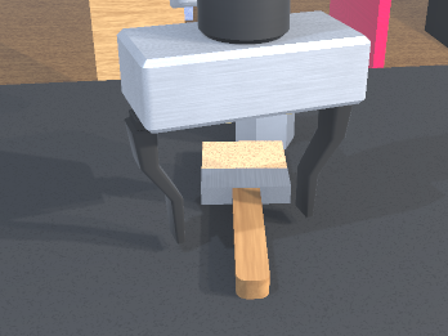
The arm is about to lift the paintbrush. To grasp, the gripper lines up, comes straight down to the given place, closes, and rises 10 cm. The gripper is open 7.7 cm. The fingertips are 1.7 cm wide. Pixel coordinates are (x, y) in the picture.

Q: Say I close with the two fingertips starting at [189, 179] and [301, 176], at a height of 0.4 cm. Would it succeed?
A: Yes.
